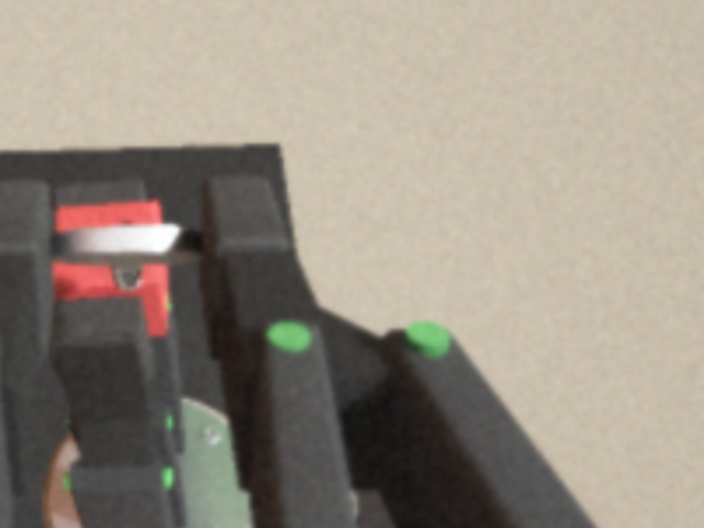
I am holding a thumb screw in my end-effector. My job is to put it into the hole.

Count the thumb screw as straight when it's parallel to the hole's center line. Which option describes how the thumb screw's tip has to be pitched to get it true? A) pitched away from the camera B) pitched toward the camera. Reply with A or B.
B
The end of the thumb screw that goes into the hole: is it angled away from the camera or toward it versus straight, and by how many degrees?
Away from the camera, 31°
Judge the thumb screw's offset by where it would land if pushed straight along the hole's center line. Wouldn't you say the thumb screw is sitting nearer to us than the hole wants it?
Yes
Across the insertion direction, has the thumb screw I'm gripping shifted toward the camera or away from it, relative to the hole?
It has shifted toward the camera.
